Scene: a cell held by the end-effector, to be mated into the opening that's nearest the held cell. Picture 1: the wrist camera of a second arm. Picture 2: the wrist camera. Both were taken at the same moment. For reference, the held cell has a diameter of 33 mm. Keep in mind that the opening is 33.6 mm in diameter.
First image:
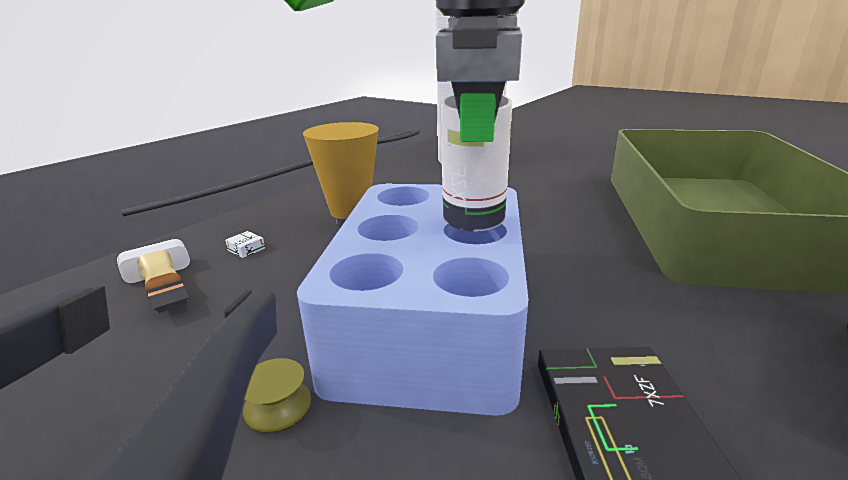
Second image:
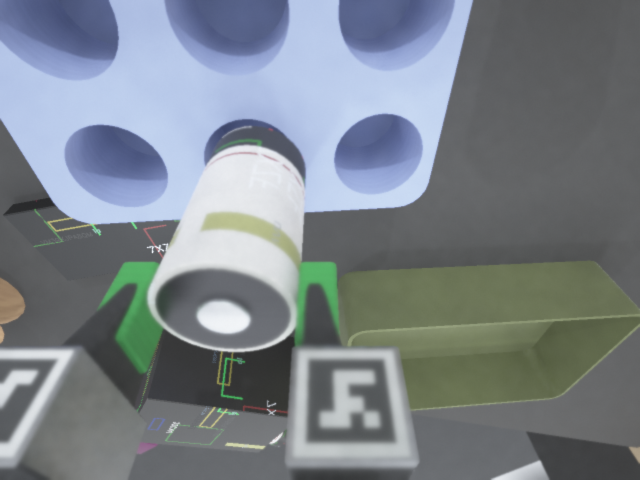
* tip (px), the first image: [473, 216]
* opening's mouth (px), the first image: [475, 229]
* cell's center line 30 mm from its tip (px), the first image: [475, 163]
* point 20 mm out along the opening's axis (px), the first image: [475, 194]
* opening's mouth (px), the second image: [251, 163]
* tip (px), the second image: [259, 170]
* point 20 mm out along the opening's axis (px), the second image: [248, 194]
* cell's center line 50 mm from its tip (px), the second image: [233, 277]
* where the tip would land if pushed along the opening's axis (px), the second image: [260, 160]
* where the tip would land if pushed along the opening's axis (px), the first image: [473, 227]
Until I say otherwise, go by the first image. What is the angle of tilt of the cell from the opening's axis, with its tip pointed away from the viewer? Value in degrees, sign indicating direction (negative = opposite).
5
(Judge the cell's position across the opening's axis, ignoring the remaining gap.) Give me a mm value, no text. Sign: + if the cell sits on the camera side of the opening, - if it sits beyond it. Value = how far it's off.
-3.2
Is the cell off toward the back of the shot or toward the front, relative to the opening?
Toward the back
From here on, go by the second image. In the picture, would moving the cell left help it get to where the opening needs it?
Yes
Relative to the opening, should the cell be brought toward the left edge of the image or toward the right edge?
It should be brought toward the left edge.
